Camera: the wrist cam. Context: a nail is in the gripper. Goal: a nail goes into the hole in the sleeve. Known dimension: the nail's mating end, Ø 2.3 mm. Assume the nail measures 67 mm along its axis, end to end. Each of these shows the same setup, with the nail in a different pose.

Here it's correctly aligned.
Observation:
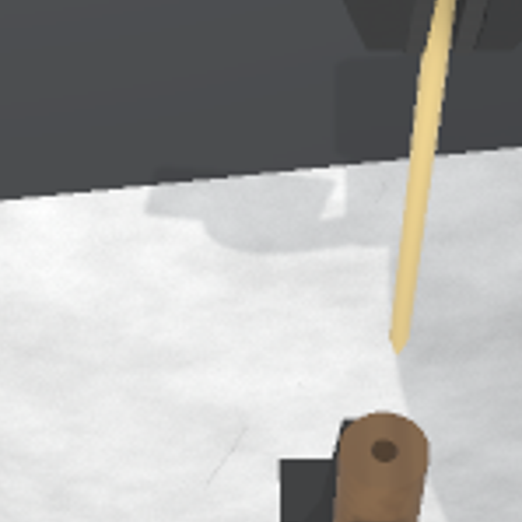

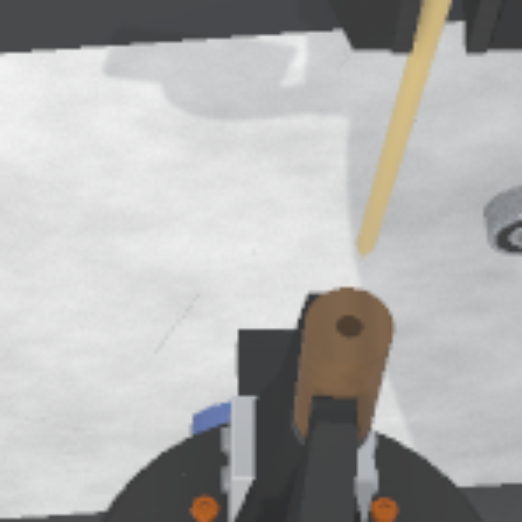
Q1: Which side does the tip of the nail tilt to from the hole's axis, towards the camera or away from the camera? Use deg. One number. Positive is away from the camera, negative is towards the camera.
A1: 10.2
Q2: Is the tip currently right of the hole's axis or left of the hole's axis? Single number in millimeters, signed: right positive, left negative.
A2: 0
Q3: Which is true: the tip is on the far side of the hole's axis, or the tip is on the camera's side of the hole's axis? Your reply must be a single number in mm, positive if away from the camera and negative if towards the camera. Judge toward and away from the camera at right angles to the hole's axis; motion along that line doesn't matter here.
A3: 0

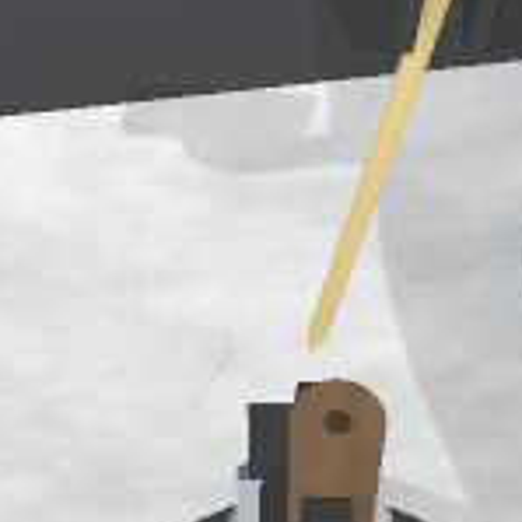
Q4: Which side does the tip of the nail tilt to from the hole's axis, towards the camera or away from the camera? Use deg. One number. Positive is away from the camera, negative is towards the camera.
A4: -5.0
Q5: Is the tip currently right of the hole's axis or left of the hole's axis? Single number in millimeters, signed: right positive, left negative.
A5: -4
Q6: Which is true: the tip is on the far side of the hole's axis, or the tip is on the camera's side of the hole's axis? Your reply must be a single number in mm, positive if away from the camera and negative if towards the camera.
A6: 4

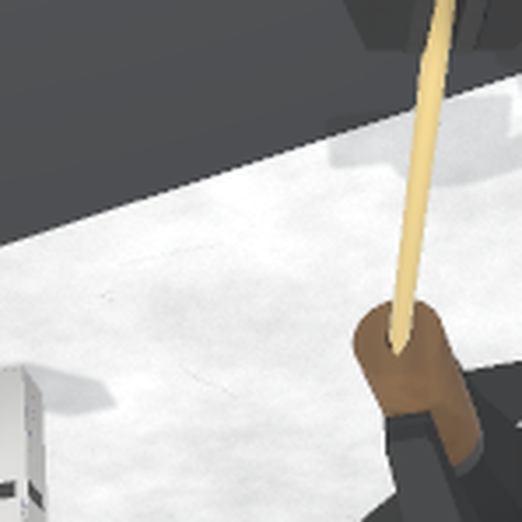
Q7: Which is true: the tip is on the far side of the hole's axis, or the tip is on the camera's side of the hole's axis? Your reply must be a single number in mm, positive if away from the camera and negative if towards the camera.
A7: -9

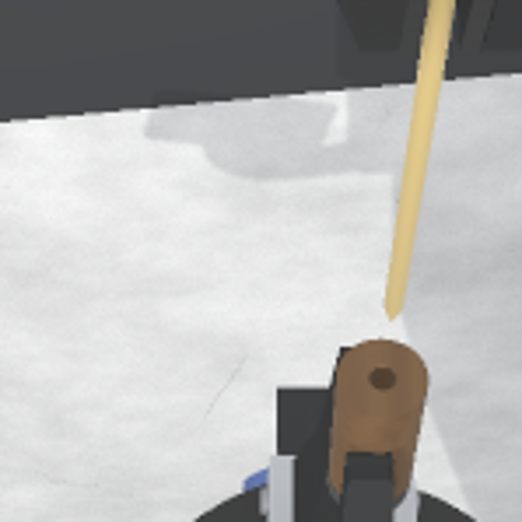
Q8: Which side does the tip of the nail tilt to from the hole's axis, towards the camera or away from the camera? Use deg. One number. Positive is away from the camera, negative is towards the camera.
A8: 2.7
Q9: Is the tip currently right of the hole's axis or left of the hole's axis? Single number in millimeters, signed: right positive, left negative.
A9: 0
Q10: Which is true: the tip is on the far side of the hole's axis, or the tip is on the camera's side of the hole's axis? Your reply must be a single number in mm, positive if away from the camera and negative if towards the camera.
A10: 0

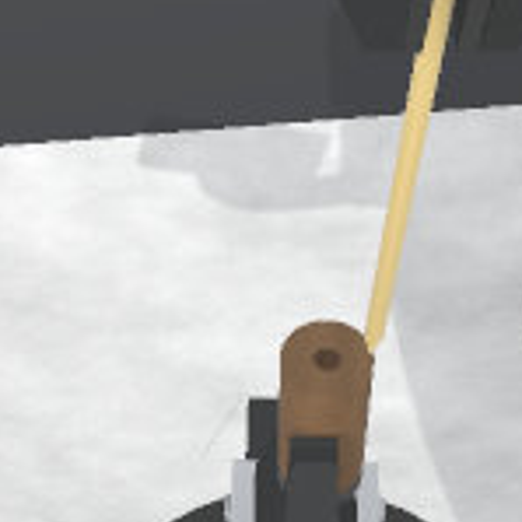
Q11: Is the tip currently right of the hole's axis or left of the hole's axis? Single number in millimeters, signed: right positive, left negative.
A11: 5
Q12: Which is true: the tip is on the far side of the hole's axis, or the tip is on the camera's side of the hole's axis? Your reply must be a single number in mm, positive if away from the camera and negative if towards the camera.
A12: -5

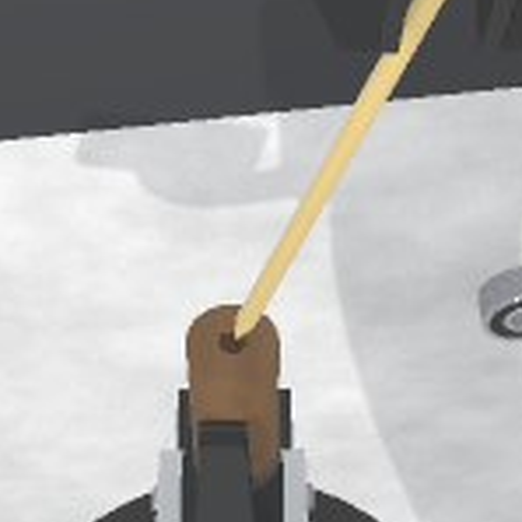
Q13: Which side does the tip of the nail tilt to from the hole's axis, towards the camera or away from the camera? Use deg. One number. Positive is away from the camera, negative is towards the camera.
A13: 1.3
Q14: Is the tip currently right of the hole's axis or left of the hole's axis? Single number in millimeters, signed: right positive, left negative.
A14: 0
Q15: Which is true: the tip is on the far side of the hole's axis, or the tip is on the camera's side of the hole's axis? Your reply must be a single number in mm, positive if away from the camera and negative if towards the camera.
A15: -7

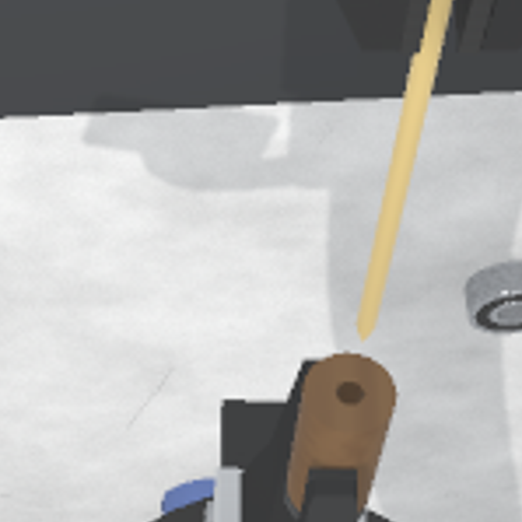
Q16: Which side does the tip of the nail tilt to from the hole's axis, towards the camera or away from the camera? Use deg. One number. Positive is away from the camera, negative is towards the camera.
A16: 0.0
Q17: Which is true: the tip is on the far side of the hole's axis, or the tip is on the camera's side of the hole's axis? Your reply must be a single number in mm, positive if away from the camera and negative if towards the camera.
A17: 0
